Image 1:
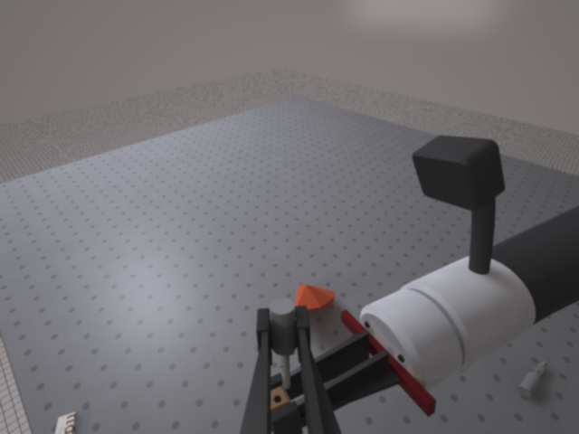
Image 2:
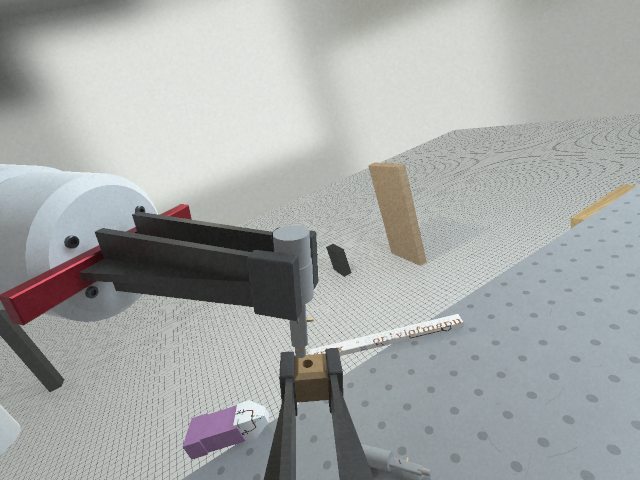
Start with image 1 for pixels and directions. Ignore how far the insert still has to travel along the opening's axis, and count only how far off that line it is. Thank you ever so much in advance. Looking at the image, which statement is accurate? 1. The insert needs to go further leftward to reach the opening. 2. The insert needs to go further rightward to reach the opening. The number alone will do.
1

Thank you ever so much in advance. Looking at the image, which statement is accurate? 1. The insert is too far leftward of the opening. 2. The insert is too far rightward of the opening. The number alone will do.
2
